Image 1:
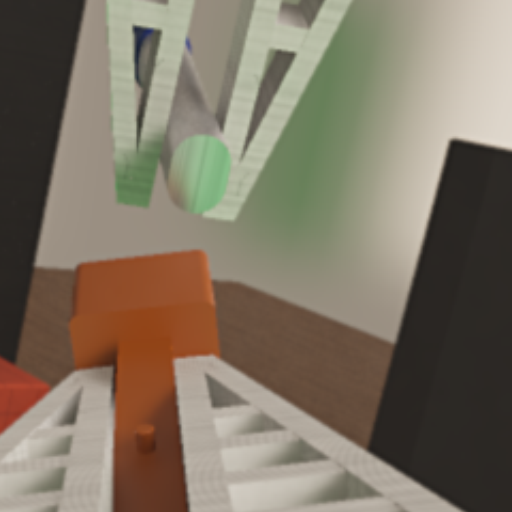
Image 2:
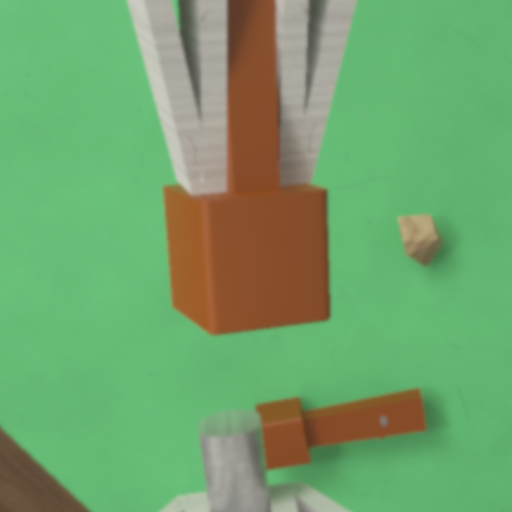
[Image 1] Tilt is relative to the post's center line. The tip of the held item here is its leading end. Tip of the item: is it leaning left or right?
Right.
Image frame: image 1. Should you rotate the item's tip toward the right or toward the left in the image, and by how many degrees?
Toward the left, 3.2°
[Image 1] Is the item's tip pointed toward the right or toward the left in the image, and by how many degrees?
Toward the right, 3.2°
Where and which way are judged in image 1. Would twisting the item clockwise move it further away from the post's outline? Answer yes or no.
No
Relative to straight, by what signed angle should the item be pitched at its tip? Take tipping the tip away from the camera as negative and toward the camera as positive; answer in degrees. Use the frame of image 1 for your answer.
+1.8°
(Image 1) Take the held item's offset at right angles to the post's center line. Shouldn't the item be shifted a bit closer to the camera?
Yes
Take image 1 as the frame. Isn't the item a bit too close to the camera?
No
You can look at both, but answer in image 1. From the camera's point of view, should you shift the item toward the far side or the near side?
The near side
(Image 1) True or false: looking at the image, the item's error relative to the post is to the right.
False
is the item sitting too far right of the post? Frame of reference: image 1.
no
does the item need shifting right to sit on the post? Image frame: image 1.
yes
